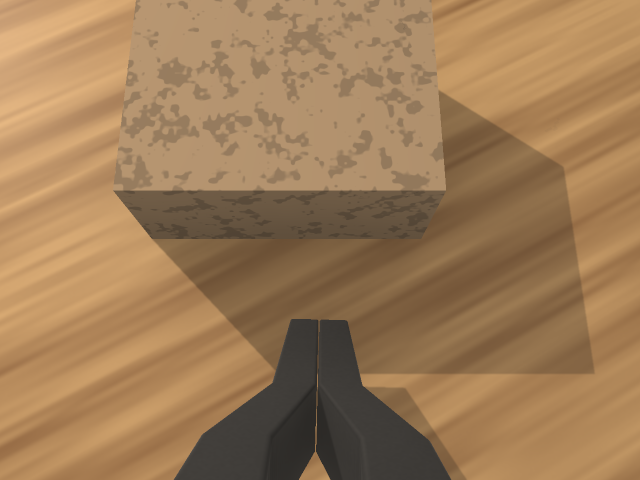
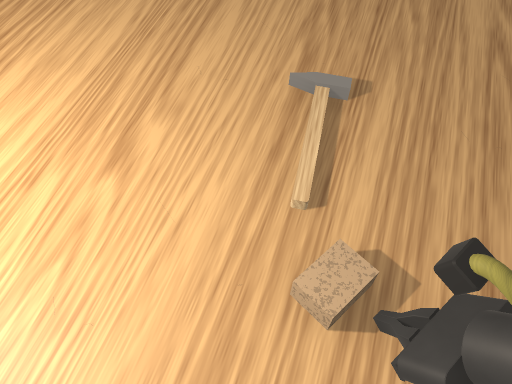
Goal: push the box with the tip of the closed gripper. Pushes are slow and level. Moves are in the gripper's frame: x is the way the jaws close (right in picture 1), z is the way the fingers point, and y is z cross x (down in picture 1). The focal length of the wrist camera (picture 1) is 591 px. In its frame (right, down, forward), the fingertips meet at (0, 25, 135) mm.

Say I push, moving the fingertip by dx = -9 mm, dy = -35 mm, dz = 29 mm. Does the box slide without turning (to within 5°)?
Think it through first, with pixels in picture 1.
The push goes from (318, 351) to (288, 169).
In picture 1, it goes mostly up.
The center of mass is at (285, 122). Projected to the push's height, it's at (287, 138).
The push's line passes through the center of mass.
Pushing up, through the center of mass, slides it with almost no turn.
Answer: Yes

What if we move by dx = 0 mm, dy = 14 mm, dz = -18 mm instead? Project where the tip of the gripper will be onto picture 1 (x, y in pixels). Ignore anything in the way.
(315, 454)

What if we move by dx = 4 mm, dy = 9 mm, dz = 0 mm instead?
(334, 383)

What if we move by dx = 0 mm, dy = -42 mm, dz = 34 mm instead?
(324, 140)

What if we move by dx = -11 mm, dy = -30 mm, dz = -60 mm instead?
(225, 391)
